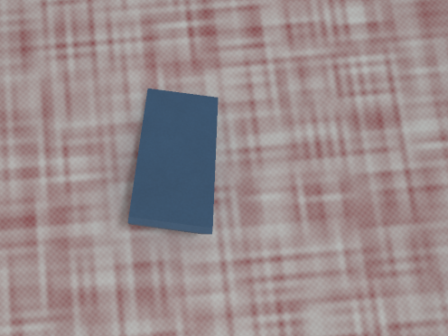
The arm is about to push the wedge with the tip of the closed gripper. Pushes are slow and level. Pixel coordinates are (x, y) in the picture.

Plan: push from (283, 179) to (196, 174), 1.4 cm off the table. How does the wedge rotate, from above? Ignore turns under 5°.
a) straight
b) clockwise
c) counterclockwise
a
